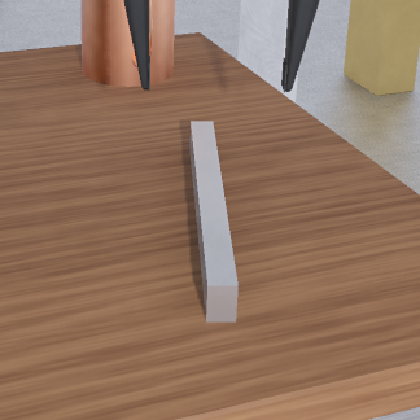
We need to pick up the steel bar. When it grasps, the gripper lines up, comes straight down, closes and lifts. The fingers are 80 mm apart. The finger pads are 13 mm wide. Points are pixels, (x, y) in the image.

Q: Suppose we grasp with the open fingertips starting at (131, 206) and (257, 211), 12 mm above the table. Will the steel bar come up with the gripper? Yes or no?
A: Yes
